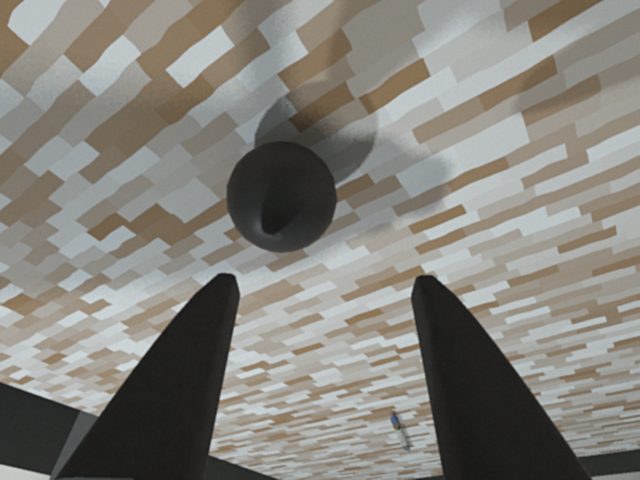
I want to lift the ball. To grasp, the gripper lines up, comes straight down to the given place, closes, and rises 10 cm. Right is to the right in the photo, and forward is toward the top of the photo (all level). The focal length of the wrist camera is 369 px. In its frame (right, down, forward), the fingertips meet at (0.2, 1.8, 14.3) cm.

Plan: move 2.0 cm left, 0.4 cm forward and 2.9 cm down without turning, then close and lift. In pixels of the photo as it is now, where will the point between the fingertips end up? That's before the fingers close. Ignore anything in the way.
(280, 226)

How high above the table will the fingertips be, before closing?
4.5 cm

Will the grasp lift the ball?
No.

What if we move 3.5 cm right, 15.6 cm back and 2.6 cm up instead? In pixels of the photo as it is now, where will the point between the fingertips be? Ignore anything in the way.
(377, 470)

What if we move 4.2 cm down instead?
(325, 213)

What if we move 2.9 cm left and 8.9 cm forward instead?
(197, 30)

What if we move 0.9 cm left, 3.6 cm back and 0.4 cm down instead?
(304, 326)

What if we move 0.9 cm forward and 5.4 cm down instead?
(326, 182)

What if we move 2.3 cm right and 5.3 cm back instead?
(370, 353)

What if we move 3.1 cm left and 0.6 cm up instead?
(244, 296)

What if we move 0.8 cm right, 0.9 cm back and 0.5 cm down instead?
(344, 290)
